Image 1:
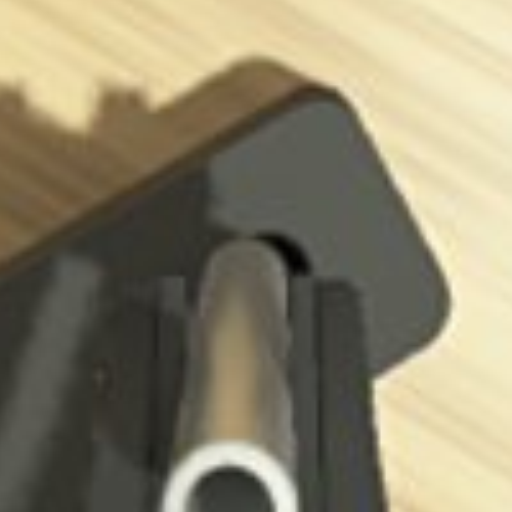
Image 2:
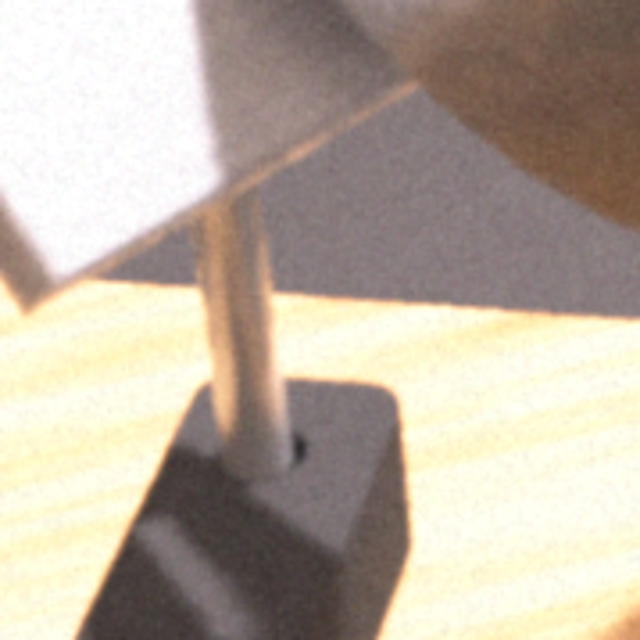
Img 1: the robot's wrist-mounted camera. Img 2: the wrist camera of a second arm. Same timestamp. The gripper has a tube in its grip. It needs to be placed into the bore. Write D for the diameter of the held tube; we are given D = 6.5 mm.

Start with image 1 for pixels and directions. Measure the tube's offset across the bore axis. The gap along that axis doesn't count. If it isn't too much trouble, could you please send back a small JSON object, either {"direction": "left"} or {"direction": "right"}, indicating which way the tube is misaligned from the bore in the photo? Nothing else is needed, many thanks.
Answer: {"direction": "left"}
